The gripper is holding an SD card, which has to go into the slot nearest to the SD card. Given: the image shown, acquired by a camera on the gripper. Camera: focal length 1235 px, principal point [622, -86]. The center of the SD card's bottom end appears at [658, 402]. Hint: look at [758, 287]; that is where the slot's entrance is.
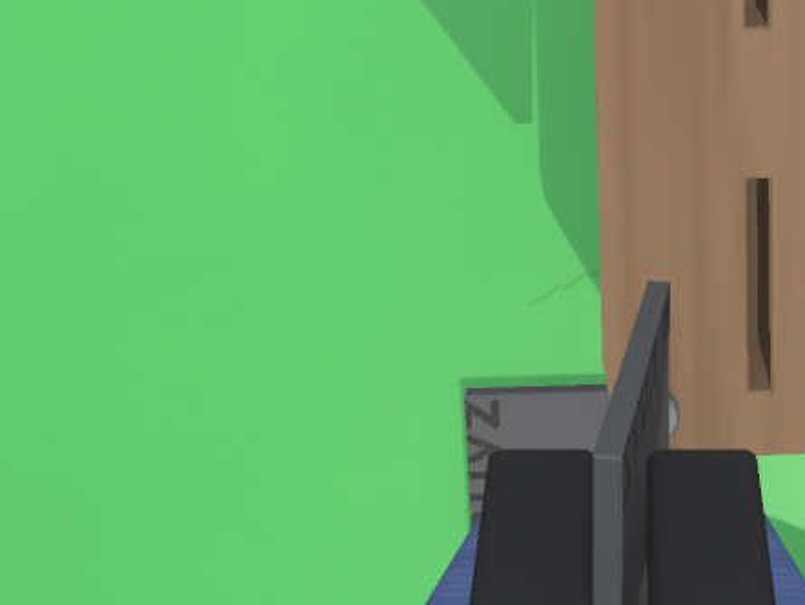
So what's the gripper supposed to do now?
Tilt the SD card's back end 8 deg to the right and 3 deg away from the viewer, pivoting on its leading end. Move the SD card 1.2 cm to the right and 0.2 cm toward the viewer. Then push it straight in.

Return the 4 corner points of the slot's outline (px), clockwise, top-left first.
[746, 180], [769, 179], [770, 391], [748, 392]

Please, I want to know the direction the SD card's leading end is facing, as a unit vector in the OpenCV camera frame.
[0.14, -0.09, 0.99]

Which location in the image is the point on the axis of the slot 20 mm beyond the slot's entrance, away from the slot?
[782, 377]

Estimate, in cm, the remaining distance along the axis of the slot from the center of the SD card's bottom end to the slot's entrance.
1.8 cm

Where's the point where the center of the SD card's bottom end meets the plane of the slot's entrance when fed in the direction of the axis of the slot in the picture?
[653, 317]
